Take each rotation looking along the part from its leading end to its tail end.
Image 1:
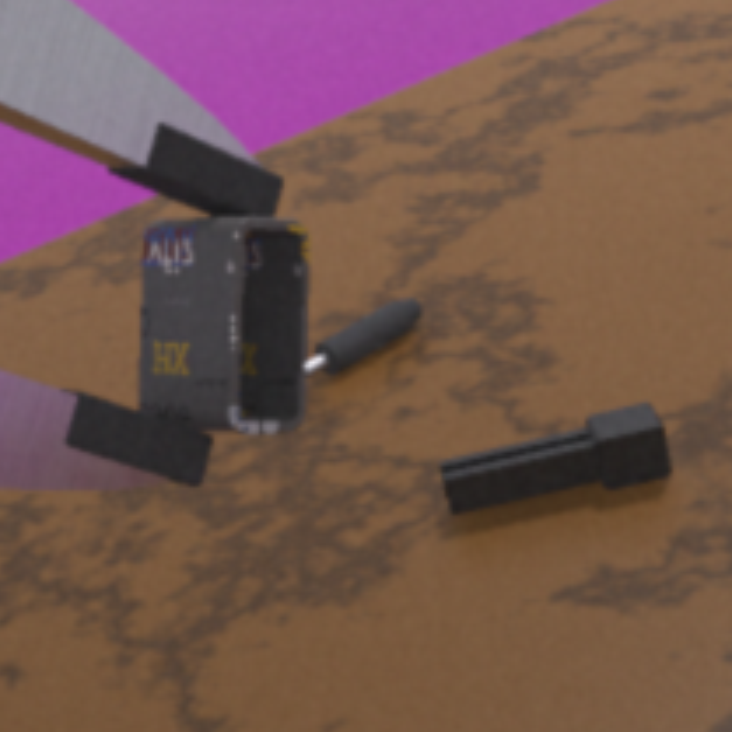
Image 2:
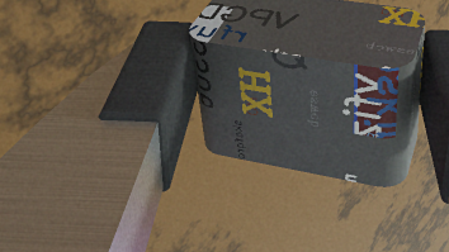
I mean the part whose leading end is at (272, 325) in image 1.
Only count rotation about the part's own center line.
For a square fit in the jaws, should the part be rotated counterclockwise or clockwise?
clockwise
